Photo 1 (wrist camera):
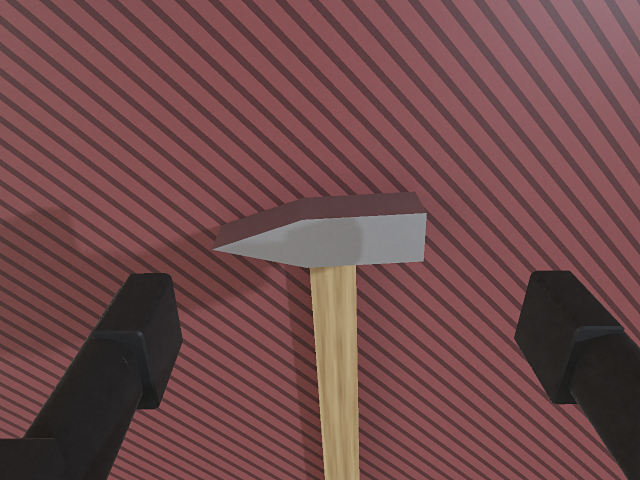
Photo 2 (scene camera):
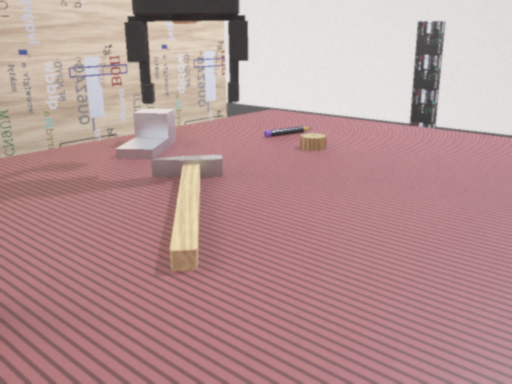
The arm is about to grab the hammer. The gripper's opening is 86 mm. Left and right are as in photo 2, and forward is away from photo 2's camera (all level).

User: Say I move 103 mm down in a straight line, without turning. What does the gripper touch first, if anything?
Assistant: The table
